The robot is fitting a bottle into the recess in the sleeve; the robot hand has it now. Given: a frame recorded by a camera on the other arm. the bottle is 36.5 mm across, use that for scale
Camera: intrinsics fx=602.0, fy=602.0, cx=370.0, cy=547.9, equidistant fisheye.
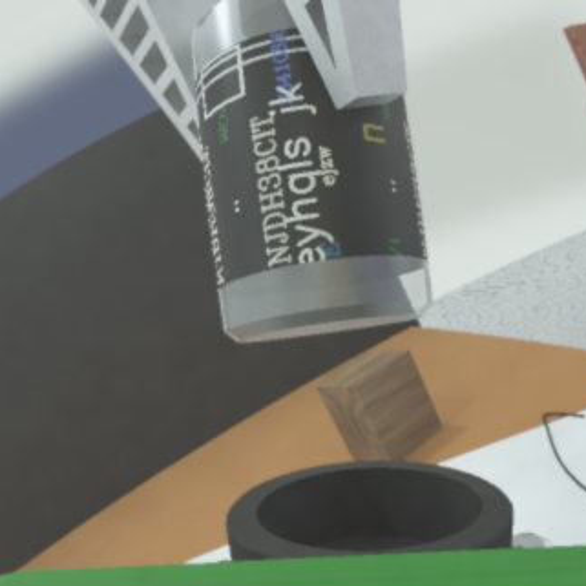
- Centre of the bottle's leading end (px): [330, 327]
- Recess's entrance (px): [369, 502]
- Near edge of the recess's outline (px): [374, 550]
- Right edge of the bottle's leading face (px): [422, 316]
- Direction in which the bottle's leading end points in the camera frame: [0.13, 0.94, 0.31]
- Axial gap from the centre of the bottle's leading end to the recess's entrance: 30.6 mm
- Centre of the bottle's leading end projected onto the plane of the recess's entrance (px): [339, 491]
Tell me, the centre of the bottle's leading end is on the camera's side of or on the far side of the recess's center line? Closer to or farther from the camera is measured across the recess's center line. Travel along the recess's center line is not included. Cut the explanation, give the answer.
Far side
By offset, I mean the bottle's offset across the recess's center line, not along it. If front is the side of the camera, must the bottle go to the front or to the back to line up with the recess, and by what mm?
To the front, 6.1 mm.
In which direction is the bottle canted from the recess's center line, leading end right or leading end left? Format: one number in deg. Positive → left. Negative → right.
-5
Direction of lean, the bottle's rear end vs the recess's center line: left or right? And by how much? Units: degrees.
Left, 5 degrees
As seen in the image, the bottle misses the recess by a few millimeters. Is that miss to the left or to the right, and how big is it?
To the left, 5.4 mm
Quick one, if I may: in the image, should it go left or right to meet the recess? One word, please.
right
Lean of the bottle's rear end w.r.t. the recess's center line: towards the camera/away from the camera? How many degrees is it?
Away, 7 degrees
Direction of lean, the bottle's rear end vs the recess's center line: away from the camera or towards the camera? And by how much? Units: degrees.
Away, 7 degrees
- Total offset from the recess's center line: 8.2 mm
